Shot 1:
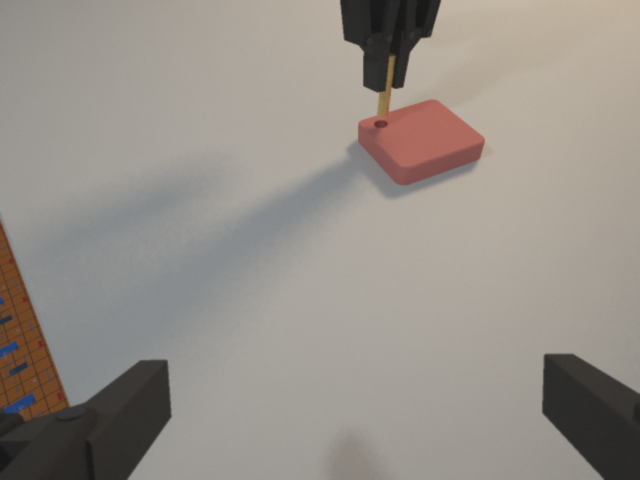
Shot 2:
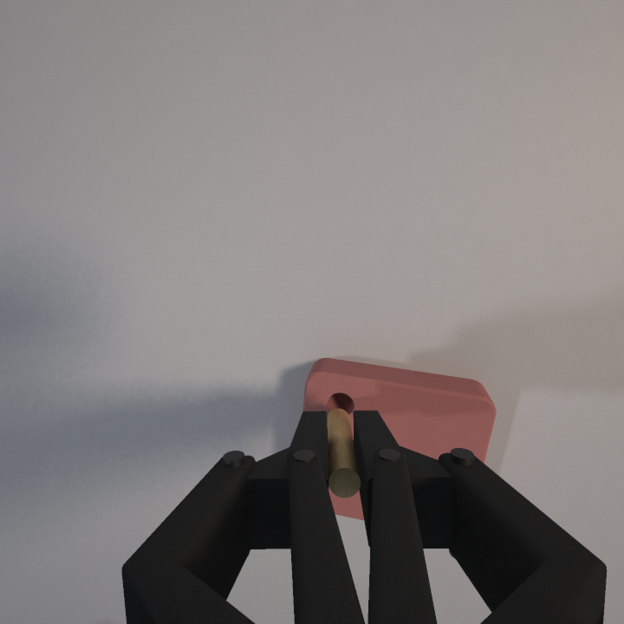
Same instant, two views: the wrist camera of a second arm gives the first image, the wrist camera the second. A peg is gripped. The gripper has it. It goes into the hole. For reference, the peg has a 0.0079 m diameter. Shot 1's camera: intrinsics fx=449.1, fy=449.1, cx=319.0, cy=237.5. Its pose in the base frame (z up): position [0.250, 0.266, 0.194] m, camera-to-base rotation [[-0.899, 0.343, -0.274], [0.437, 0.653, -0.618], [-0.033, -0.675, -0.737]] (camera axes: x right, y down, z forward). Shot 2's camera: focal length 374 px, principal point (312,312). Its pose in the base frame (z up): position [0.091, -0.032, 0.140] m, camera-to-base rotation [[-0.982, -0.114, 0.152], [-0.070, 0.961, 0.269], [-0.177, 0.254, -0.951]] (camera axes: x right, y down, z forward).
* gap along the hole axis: 7.9 mm
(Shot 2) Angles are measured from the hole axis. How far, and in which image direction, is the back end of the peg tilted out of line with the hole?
7° to the right
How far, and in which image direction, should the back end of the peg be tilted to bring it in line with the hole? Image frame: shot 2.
7° to the left
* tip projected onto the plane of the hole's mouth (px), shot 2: (340,408)
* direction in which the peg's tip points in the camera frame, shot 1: [-0.02, 0.81, 0.59]
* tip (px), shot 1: (382,114)
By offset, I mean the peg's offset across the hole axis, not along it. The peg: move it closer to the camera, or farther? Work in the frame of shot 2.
Closer
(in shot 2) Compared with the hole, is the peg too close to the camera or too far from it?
Too far
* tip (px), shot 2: (338,419)
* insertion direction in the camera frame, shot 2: [0.18, -0.25, 0.95]
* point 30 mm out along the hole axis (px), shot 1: (383,84)
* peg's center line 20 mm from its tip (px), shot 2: (340,446)
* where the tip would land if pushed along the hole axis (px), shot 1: (381,124)
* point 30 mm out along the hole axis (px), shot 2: (329,455)
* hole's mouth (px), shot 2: (340,405)
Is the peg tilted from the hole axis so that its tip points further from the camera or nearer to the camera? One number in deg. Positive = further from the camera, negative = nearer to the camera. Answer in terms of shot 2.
10
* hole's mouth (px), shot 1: (380,124)
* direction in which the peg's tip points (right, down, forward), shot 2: [0.03, -0.12, 0.99]
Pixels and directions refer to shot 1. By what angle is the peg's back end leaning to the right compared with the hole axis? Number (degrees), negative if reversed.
2
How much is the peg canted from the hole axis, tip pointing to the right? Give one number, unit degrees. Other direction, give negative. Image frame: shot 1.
-2
